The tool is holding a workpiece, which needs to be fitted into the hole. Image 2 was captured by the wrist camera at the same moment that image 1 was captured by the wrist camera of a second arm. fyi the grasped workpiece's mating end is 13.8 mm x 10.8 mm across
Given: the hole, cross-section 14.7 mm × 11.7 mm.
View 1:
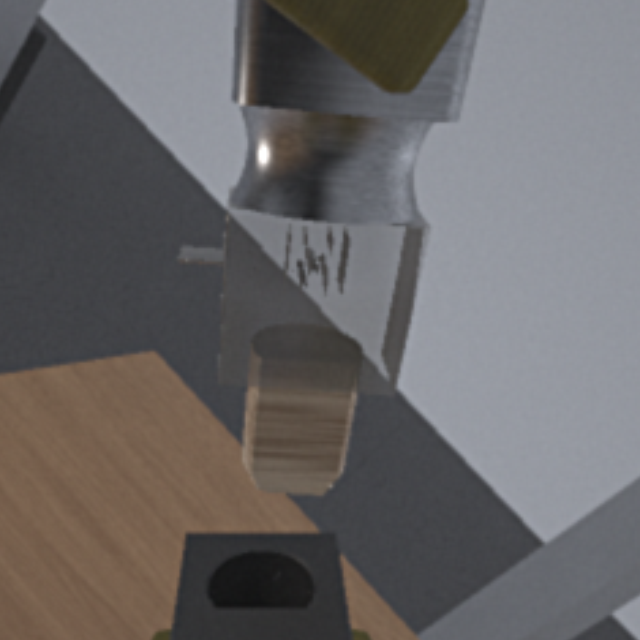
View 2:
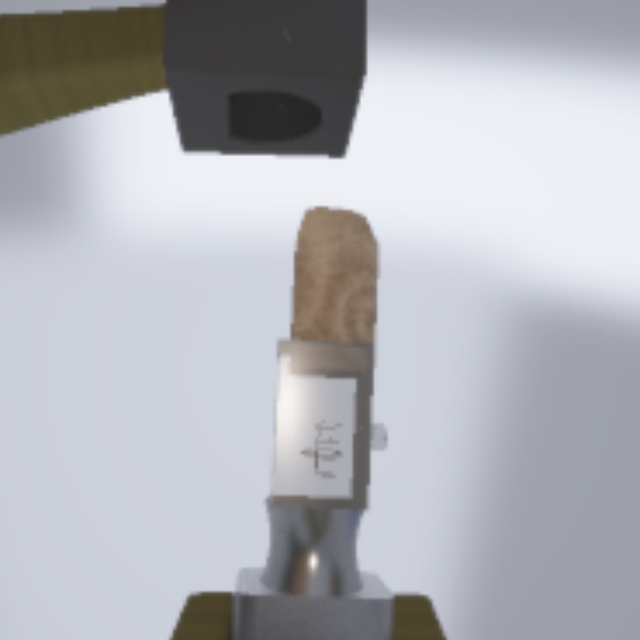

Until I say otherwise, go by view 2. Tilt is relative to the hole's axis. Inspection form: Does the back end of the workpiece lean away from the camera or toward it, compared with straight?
The back end leans 4° away from the camera.
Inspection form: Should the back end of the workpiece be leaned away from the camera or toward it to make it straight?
The back end should be leaned 4° toward the camera.
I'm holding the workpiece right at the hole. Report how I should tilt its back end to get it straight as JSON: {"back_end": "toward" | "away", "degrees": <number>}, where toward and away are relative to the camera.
{"back_end": "toward", "degrees": 4}
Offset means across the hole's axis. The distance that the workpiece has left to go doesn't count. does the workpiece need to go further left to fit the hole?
yes
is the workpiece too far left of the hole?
no
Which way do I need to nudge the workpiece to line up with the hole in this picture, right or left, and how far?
Left, 8 mm
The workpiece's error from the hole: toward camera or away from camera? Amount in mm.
Away from camera, 4 mm.
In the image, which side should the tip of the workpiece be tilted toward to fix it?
Left
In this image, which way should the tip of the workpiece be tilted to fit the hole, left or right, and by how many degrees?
Left, 2 degrees
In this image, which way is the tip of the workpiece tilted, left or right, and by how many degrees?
Right, 2 degrees
